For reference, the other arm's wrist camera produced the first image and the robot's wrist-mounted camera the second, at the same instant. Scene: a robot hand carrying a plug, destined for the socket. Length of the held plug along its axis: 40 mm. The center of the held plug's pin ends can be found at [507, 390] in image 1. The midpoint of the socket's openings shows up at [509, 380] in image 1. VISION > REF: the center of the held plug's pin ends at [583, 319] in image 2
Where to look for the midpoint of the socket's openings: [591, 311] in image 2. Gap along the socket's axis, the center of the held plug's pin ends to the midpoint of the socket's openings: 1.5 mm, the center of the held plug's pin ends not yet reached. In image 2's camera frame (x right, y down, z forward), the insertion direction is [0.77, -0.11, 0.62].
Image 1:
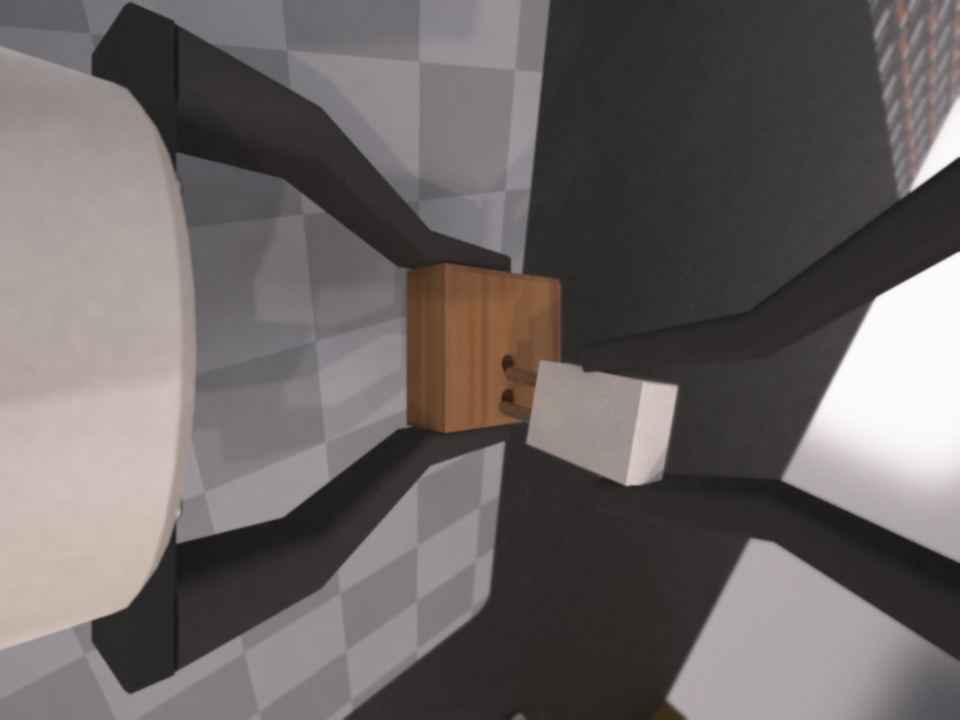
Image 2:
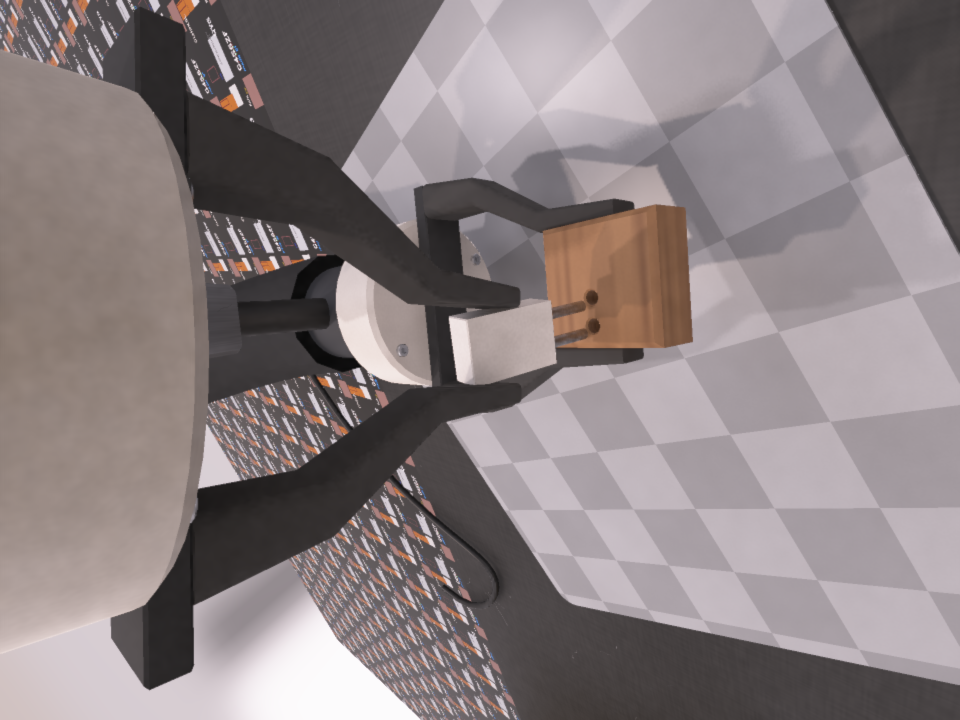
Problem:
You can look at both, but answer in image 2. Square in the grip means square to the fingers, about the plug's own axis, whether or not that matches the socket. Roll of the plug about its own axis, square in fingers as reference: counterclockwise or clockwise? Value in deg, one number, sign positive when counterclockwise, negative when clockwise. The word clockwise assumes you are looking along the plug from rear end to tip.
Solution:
-8

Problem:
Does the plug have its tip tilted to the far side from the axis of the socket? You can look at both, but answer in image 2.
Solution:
No

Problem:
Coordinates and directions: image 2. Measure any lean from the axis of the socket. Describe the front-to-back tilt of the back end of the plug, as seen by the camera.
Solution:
Leaning away from the camera

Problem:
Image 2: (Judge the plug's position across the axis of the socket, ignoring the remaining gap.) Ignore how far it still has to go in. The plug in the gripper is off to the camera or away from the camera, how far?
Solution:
Away from the camera, 2.2 mm.

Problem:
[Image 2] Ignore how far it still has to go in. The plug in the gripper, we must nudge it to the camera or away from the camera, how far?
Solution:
To the camera, 2.2 mm.

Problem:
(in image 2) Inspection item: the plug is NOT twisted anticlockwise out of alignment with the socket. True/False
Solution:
True

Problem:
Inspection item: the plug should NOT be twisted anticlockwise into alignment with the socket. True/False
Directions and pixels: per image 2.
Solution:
False

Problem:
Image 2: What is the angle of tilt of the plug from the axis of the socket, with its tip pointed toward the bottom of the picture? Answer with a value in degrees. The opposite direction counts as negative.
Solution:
-6

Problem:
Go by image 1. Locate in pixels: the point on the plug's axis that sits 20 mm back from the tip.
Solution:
[568, 408]

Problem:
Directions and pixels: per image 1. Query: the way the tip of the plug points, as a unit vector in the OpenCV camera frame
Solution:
[-0.55, -0.11, 0.83]

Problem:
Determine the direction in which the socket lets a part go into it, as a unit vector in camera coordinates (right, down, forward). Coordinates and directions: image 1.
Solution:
[-0.67, 0.00, 0.74]

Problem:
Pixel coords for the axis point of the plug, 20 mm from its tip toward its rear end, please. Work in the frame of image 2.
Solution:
[526, 334]

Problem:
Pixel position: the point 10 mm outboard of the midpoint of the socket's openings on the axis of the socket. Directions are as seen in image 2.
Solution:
[568, 314]

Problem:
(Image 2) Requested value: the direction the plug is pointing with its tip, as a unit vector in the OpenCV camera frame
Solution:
[0.85, -0.22, 0.48]

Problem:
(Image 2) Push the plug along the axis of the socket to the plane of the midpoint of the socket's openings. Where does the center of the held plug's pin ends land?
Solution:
[586, 319]

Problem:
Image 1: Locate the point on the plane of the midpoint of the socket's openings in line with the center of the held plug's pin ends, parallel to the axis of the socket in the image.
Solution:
[502, 390]

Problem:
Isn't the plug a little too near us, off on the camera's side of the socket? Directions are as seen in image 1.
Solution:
Yes

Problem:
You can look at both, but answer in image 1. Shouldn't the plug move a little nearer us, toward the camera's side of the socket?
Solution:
No
